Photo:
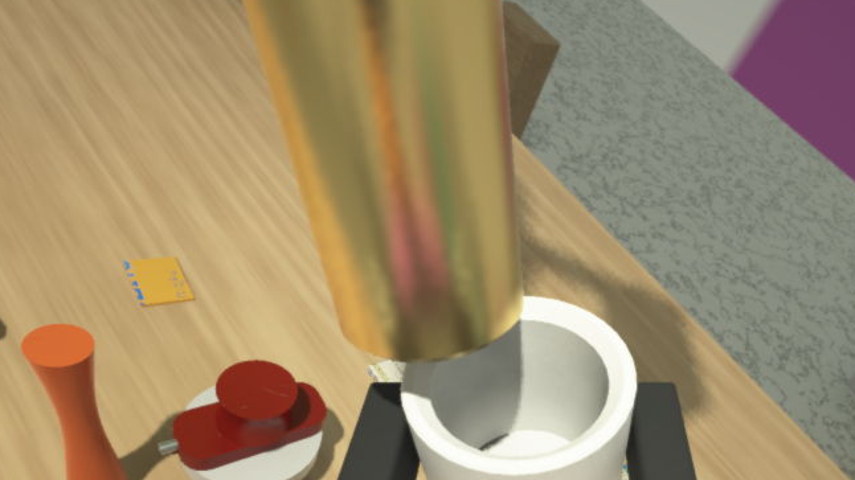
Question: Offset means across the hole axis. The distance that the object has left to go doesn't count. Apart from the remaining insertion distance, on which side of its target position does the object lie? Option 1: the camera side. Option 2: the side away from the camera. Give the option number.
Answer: 2
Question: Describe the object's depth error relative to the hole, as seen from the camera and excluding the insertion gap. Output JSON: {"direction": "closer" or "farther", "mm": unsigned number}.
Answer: {"direction": "farther", "mm": 5.5}
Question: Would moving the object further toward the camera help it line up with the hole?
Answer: Yes
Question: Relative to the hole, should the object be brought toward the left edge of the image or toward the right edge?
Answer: It should be brought toward the right edge.
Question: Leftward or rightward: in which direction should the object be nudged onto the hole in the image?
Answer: Rightward
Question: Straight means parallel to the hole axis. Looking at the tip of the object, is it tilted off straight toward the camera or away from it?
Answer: Toward
